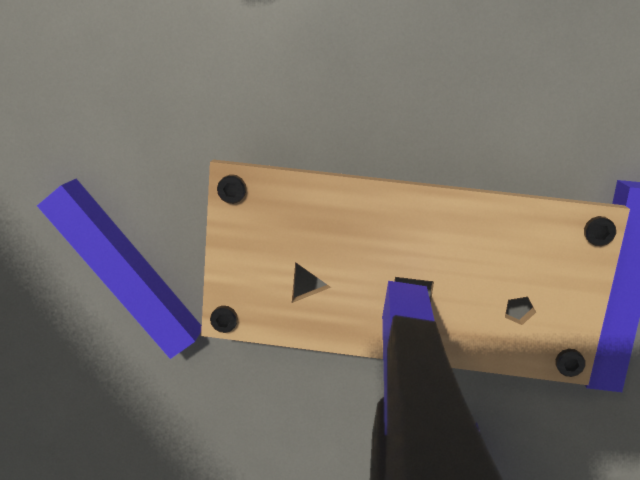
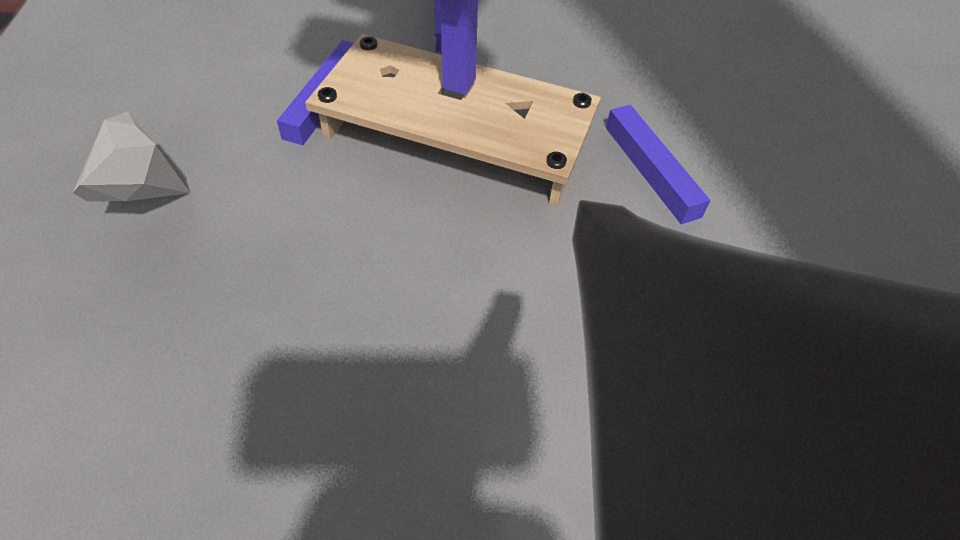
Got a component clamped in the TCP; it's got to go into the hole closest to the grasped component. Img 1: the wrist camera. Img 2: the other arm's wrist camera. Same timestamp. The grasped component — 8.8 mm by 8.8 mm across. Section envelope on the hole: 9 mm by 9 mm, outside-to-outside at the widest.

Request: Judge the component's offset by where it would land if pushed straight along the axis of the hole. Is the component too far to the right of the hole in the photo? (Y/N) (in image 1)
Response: N

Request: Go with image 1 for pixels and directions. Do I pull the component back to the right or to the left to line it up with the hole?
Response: right
